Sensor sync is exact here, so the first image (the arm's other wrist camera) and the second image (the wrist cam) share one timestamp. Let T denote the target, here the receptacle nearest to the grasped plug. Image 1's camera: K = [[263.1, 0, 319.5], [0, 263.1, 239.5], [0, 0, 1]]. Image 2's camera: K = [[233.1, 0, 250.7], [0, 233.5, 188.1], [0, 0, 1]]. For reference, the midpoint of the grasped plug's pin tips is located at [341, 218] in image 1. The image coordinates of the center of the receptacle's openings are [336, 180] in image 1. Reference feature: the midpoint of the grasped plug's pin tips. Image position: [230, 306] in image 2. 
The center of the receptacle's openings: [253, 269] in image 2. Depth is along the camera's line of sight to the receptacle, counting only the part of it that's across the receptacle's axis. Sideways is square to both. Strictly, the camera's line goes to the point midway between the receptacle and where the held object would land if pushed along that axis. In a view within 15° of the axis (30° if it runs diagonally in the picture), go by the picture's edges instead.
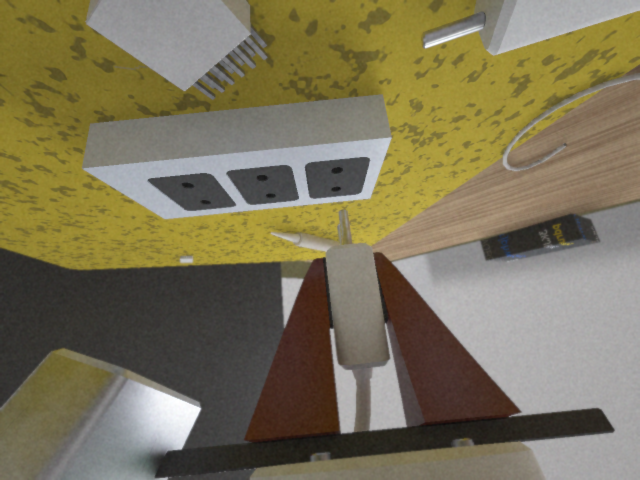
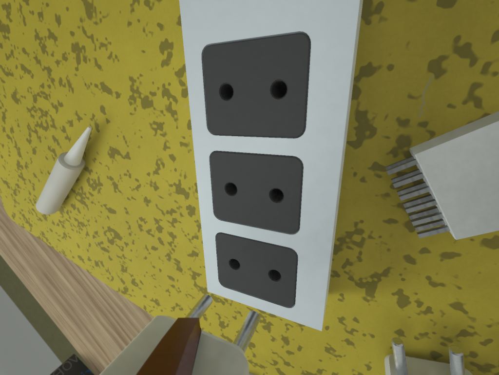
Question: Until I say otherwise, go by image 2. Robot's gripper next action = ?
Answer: It's lined up and straight, so push it straight in.
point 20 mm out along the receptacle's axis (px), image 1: [341, 216]
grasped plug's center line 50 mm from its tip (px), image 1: [356, 325]
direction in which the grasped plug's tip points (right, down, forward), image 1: [-0.10, -0.95, 0.28]
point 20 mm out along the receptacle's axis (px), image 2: [231, 303]
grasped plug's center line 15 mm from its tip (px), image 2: [206, 343]
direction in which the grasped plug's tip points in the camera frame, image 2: [0.41, -0.32, 0.86]
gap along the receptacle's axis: 20.9 mm
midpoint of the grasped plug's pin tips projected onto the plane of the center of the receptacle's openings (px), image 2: [253, 270]
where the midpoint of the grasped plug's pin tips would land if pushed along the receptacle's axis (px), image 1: [336, 180]
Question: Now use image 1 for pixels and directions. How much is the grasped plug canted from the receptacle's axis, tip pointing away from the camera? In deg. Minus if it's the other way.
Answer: 0
